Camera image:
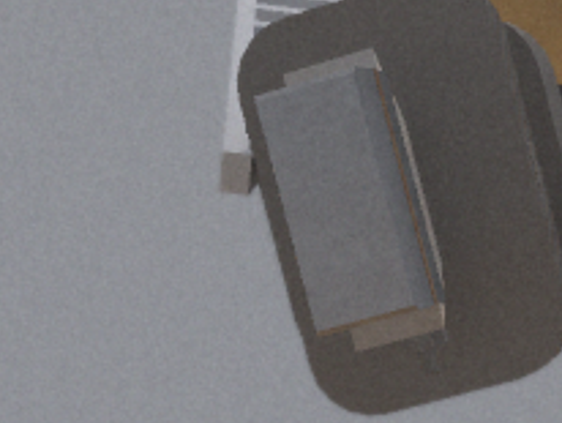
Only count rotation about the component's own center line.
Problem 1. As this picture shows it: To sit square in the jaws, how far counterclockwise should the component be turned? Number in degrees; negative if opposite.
-24
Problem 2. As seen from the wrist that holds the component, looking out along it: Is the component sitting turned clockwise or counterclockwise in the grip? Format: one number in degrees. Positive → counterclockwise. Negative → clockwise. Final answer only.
-24
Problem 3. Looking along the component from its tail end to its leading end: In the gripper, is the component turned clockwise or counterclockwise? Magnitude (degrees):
clockwise, 24 degrees
